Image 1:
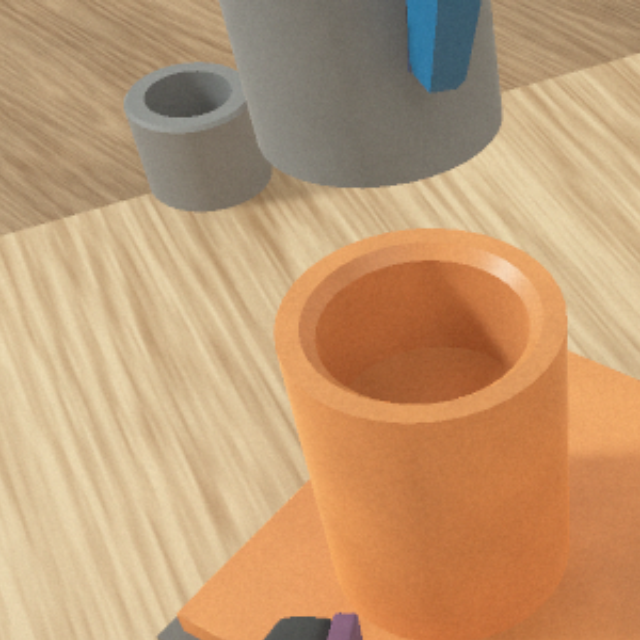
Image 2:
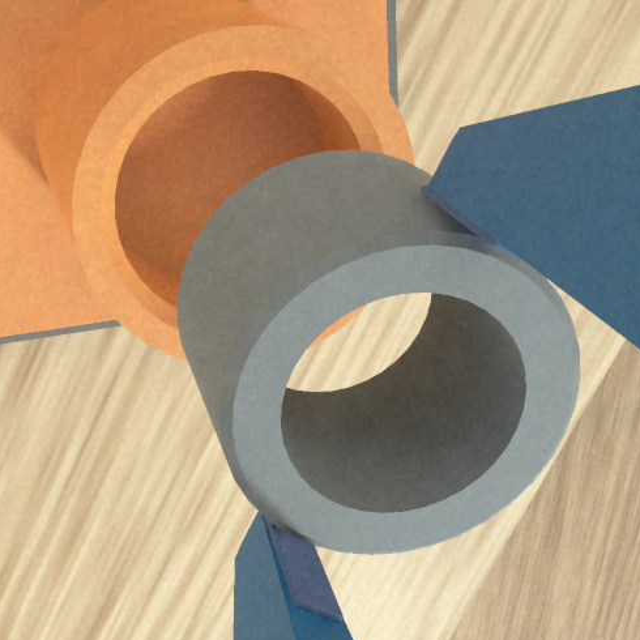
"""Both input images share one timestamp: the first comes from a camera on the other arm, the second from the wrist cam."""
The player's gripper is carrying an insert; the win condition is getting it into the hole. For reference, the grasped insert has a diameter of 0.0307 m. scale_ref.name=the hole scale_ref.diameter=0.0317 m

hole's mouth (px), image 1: (422, 318)
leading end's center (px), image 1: (381, 122)
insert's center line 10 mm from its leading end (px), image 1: (366, 44)
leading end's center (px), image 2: (329, 299)
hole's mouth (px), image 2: (245, 204)
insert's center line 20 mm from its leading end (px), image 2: (391, 390)
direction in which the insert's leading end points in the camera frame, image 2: [-0.06, -0.43, 0.90]
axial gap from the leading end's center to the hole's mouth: 32.2 mm
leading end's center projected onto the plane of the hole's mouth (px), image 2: (252, 216)
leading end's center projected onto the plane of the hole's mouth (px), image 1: (409, 317)
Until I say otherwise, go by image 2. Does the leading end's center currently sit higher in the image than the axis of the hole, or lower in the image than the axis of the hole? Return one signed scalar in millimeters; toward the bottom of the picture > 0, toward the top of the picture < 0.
1.6
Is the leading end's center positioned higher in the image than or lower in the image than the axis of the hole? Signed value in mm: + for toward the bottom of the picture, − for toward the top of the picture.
1.6
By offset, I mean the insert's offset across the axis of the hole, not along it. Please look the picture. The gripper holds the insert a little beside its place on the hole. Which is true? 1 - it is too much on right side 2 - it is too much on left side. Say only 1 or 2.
1
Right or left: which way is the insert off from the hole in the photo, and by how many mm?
Right, 1.0 mm
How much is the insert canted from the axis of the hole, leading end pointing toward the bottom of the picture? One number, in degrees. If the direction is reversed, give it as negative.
-4
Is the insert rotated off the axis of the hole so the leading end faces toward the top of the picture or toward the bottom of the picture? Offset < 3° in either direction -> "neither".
up
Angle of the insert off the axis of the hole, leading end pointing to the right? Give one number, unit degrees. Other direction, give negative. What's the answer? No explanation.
1
